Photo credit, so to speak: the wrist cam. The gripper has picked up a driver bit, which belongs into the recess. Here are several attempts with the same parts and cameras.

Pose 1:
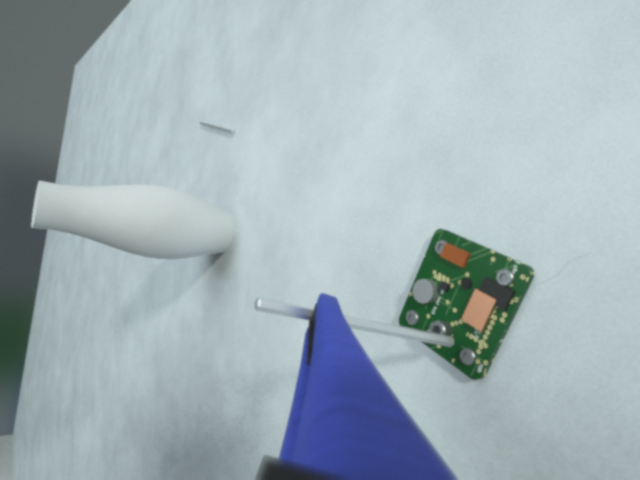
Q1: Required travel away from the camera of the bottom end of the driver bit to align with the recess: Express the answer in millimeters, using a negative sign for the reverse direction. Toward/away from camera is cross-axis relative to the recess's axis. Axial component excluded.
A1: 5.0
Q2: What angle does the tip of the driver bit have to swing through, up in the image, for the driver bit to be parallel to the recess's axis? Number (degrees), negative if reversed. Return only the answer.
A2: 10
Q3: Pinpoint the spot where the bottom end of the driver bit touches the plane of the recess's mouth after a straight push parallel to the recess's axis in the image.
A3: [452, 341]

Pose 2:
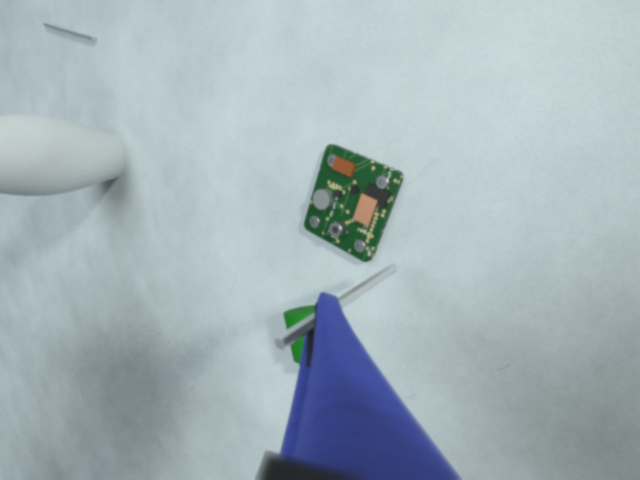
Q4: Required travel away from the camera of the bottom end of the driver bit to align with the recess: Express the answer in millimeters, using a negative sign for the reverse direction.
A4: 20.3
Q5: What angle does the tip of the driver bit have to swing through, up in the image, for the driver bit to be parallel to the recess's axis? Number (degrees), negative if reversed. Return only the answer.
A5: -1
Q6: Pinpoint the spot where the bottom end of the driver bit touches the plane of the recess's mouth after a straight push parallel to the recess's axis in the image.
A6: [401, 263]
